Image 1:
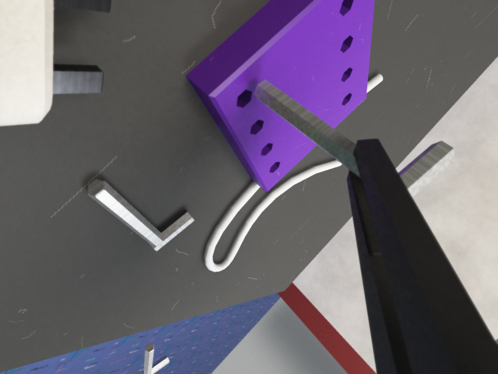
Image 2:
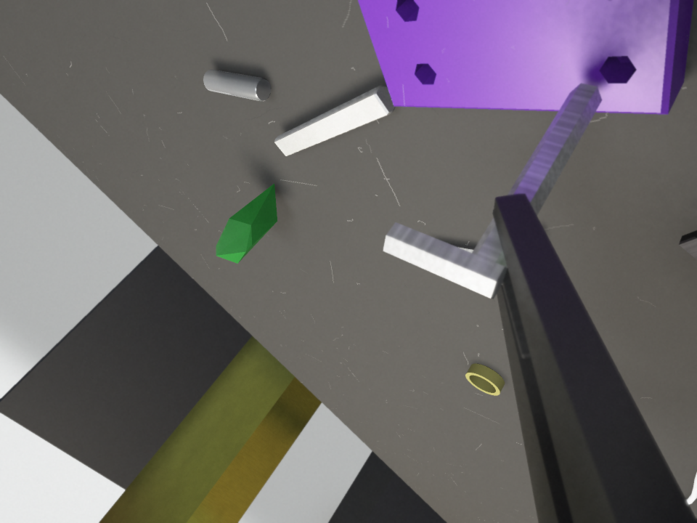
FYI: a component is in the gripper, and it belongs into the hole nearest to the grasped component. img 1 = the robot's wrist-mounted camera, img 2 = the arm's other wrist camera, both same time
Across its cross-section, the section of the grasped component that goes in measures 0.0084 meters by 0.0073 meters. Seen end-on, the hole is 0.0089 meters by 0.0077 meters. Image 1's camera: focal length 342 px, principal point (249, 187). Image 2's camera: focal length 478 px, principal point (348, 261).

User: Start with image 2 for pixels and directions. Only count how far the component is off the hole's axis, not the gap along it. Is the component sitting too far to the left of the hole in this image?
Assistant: Yes
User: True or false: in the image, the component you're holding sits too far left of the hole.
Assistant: True
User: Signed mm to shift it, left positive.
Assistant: -3.4 mm
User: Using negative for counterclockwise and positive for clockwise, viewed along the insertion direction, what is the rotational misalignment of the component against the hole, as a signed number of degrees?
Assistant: +15.0°
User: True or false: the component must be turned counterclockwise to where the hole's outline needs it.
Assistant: True
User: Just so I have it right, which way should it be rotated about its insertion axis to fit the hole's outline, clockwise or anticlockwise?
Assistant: Anticlockwise
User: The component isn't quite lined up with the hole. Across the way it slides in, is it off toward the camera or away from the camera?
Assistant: away
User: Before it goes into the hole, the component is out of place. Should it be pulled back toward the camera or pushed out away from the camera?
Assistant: Pulled back
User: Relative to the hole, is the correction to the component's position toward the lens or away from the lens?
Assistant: Toward the lens
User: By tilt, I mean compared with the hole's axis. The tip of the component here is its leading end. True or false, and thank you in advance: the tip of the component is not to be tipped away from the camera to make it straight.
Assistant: False
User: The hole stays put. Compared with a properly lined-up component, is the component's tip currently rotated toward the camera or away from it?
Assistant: The tip is rotated 1.8° toward the camera.
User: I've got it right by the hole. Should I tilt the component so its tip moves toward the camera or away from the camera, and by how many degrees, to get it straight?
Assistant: Tip away from the camera, 1.8°
